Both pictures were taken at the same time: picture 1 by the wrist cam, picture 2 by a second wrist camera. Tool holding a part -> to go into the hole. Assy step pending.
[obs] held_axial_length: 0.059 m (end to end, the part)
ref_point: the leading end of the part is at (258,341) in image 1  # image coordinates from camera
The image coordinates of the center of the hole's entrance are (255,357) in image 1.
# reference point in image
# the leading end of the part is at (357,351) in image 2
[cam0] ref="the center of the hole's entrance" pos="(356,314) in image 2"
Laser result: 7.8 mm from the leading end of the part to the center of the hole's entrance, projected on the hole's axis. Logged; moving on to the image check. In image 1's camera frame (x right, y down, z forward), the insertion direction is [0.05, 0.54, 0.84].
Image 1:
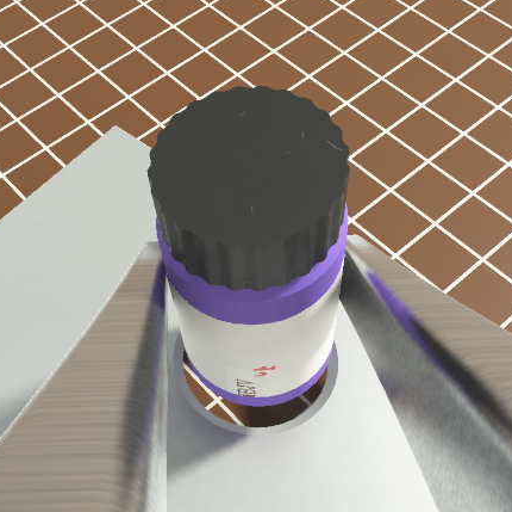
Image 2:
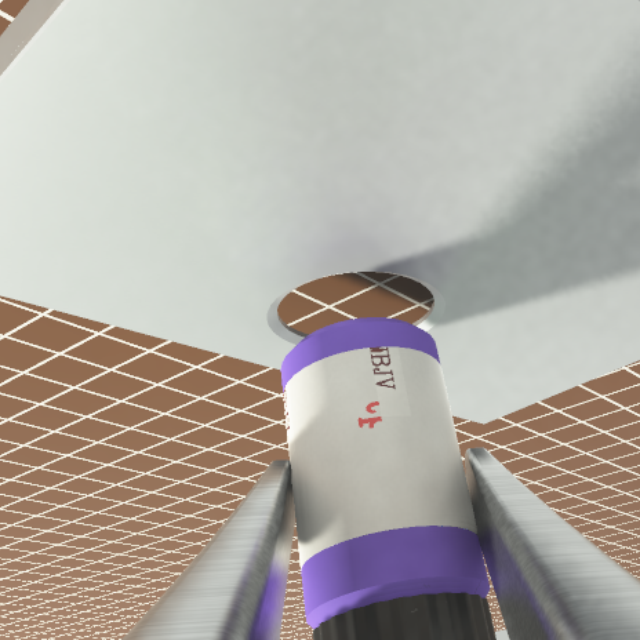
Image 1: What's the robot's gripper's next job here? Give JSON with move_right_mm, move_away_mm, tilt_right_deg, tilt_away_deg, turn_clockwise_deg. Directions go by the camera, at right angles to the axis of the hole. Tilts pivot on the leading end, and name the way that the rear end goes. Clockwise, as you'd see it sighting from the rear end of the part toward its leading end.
{"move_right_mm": -0.3, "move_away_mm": 0.3, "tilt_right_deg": 4, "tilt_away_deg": 4, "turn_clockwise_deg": 0}
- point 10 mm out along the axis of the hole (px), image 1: (257,334)
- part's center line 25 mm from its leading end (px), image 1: (254,280)
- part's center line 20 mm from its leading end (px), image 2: (374,454)
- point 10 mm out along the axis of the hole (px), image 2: (360,363)
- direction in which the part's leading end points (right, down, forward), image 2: [-0.15, -0.76, 0.63]
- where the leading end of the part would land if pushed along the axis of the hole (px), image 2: (355,314)
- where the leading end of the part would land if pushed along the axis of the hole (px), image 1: (256,358)

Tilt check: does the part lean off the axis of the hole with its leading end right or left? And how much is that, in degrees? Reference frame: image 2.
5° left

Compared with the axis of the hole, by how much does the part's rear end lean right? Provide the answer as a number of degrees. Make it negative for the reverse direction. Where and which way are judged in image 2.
5

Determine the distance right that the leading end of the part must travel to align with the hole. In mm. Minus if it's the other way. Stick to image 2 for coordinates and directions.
0.3

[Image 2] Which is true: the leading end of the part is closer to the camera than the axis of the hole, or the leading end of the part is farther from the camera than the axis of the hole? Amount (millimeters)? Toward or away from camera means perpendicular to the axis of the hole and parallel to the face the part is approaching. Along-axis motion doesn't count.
0.3 mm closer
